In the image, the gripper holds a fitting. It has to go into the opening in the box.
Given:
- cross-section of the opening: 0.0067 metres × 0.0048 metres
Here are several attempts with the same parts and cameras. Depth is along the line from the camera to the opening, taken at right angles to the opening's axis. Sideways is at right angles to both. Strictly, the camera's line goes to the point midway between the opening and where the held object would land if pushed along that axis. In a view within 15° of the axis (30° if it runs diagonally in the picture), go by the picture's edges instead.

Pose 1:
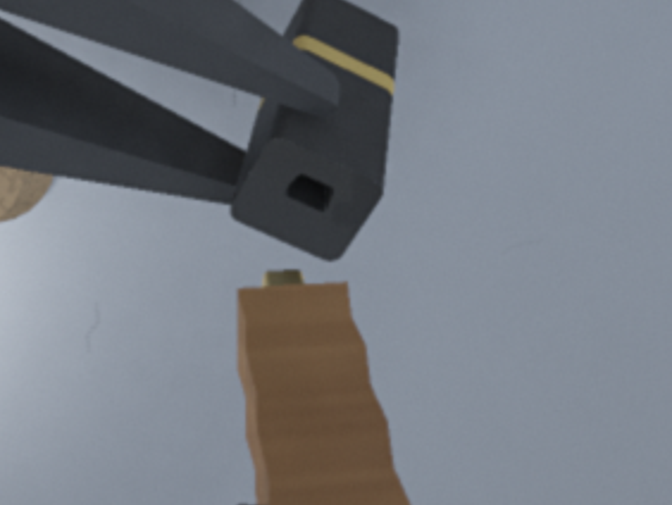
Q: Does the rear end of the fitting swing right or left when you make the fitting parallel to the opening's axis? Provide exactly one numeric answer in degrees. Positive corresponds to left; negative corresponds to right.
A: 13.5

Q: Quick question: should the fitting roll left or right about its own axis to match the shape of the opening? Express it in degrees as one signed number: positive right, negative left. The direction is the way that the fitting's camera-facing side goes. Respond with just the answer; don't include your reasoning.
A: 23.8

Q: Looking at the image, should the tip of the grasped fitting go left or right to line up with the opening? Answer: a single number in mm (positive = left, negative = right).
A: -1

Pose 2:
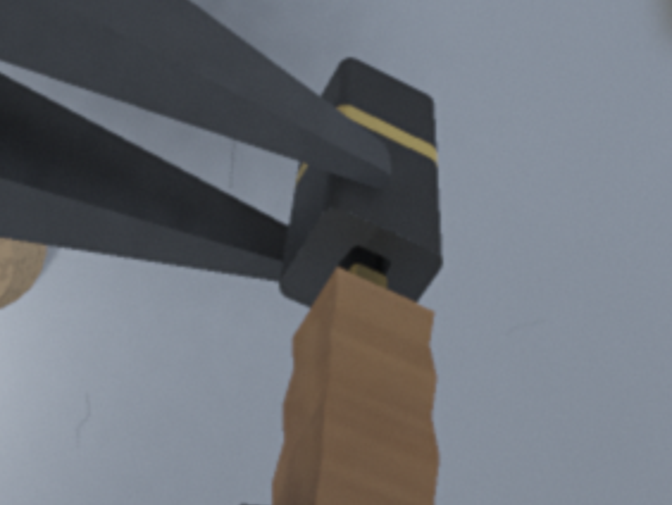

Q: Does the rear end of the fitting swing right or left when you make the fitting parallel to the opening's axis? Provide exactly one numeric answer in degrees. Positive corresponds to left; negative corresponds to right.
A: -0.2

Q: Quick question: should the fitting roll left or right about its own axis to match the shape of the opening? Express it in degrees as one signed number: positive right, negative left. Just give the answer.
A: 0.0

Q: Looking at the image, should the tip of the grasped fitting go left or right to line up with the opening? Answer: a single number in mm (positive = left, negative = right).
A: 0

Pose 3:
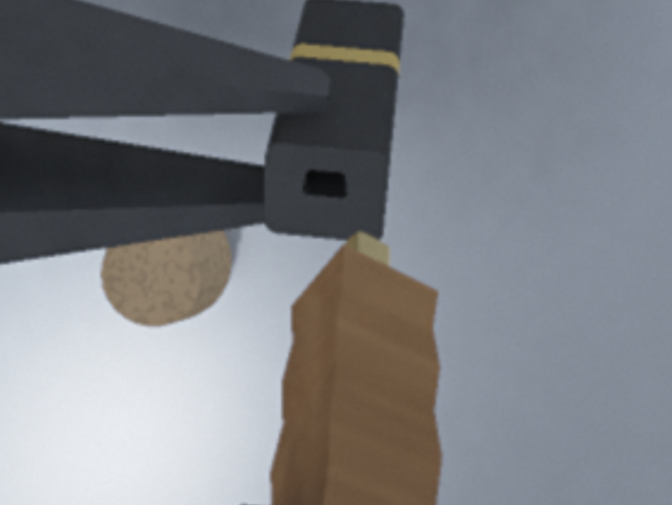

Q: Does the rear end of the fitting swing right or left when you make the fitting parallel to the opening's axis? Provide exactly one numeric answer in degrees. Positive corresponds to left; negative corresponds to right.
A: 2.4

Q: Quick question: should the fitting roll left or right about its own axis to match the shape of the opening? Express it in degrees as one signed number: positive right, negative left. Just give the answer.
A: -28.6

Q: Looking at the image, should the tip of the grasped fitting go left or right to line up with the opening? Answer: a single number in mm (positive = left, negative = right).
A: 7

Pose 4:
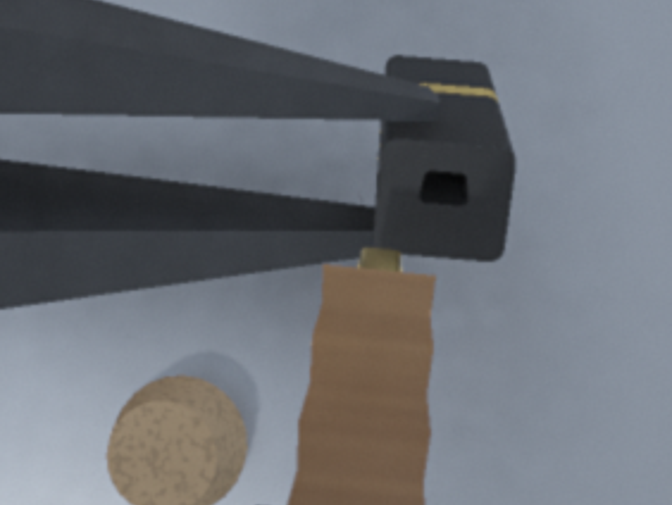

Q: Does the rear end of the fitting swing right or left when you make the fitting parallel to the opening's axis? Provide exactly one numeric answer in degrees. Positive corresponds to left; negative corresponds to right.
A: -3.3

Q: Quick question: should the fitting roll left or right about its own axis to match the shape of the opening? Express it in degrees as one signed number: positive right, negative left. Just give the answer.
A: 0.0

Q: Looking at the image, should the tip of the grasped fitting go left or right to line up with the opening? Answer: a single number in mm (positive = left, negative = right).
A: -9

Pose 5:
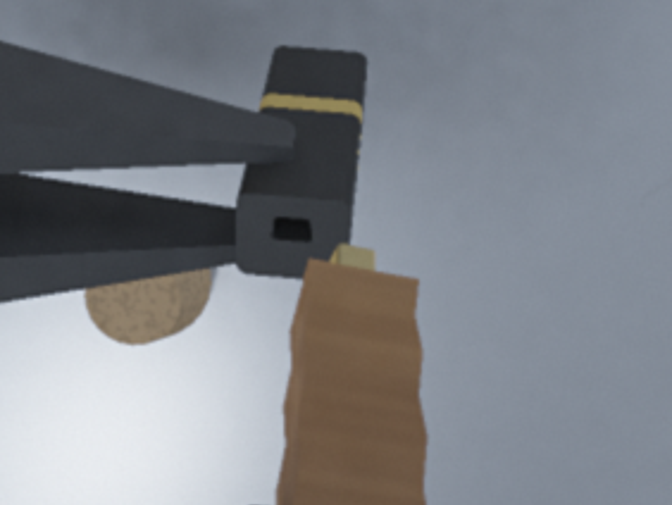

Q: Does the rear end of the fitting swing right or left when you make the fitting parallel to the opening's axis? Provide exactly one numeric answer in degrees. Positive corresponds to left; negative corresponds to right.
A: 2.9

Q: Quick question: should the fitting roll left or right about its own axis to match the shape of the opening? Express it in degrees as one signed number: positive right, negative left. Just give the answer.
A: -9.7

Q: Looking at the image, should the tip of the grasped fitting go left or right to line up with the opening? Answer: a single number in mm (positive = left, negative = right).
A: 9

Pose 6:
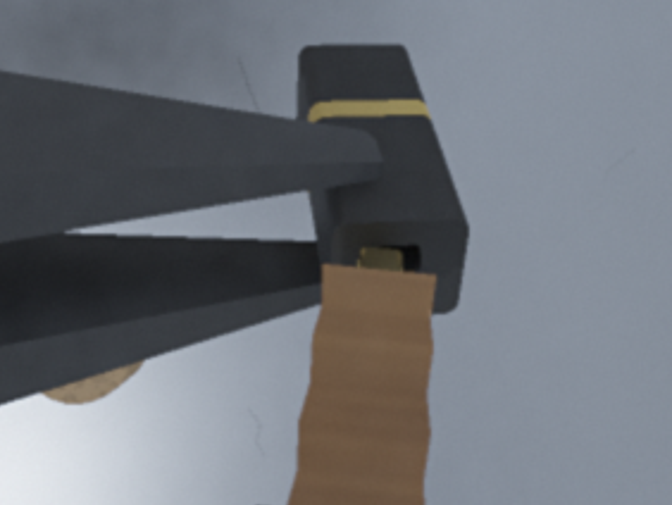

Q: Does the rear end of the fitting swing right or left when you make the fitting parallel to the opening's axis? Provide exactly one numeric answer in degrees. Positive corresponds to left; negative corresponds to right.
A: -12.1

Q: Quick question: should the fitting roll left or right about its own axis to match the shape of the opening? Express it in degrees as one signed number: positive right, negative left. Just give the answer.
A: 0.0

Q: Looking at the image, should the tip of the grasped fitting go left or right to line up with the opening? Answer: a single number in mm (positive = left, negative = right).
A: -2

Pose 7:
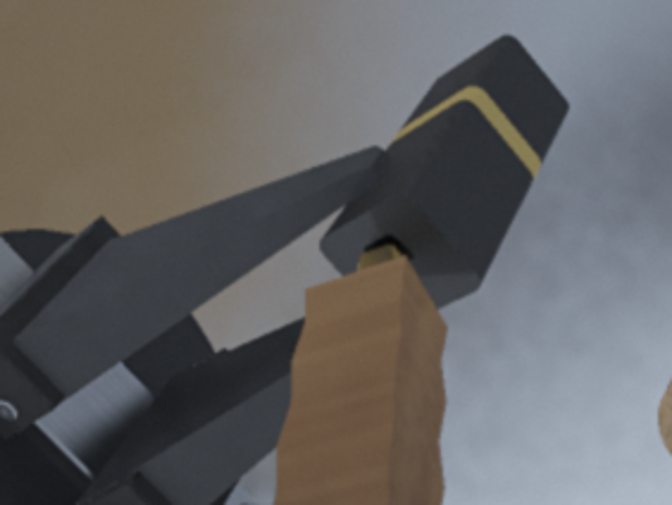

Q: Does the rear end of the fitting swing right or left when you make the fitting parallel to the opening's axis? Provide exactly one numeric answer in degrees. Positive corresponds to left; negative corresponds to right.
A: 17.0

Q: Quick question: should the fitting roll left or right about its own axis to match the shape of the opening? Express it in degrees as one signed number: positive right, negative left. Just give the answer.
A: -17.8

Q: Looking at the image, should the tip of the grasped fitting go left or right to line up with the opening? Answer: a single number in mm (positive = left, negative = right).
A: 0

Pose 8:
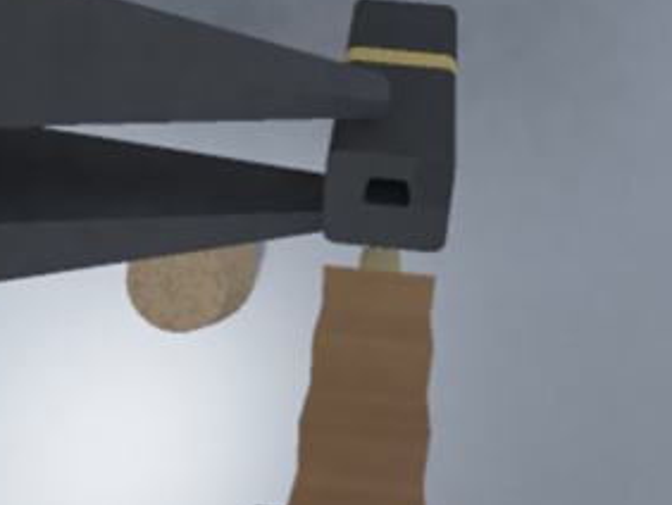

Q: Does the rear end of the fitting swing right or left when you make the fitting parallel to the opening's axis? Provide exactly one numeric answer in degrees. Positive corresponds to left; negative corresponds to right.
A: 0.0

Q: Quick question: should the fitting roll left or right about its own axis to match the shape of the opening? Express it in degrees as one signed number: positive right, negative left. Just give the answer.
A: 0.0

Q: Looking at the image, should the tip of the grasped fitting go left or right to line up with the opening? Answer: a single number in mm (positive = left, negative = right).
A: 0
